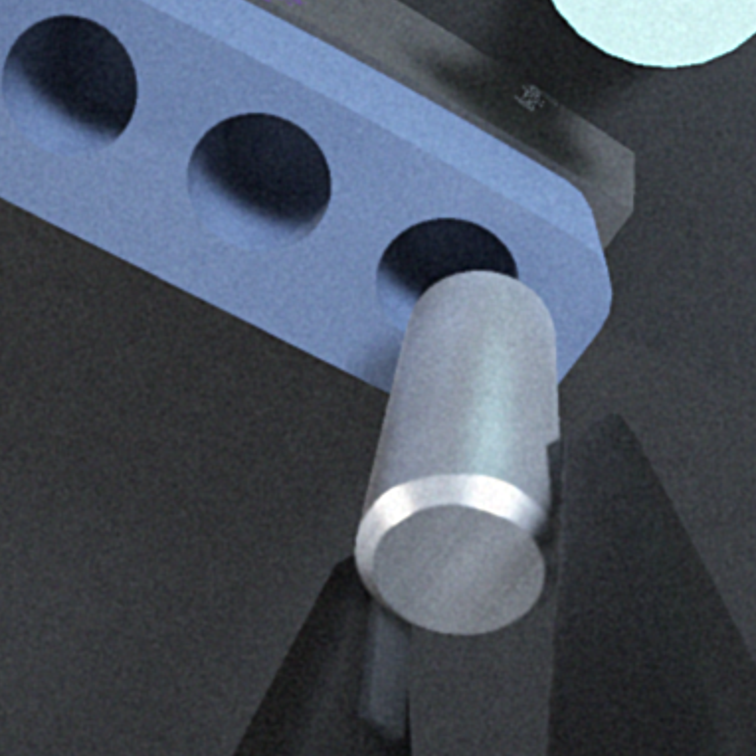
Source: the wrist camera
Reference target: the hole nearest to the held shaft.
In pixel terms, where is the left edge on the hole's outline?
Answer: (375, 282)
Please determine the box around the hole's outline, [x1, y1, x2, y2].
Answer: [375, 218, 518, 346]
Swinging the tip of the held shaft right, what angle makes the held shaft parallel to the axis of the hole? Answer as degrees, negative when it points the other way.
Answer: -3
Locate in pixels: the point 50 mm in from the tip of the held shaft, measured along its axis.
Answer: (459, 556)
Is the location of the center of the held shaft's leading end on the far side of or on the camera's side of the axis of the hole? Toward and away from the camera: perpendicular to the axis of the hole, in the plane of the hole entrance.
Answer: Far side
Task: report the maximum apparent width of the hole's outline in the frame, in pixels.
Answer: 144 px
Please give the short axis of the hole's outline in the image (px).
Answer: 128 px
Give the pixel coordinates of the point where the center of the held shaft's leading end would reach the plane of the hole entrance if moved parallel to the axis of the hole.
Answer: (481, 302)
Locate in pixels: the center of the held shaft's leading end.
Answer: (481, 333)
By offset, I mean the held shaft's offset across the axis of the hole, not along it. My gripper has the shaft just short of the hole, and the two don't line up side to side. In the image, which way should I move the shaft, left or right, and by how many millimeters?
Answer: Left, 5.2 mm
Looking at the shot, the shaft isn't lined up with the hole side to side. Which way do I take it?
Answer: Left
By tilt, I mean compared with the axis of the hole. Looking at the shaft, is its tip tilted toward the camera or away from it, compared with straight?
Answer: away
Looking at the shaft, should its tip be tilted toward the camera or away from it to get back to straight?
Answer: toward
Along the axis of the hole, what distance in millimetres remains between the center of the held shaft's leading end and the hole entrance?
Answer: 9.7 mm
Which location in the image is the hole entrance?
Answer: (447, 284)
